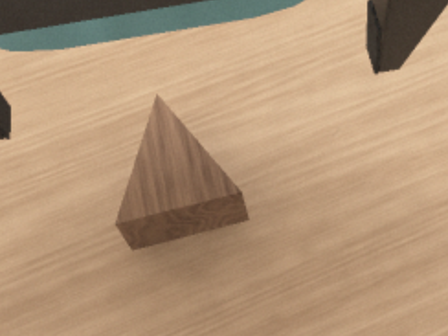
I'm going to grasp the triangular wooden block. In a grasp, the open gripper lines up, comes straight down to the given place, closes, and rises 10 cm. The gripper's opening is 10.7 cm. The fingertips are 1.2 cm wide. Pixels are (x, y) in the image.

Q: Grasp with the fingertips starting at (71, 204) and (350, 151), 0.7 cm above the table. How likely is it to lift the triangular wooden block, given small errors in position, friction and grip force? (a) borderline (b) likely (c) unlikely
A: b
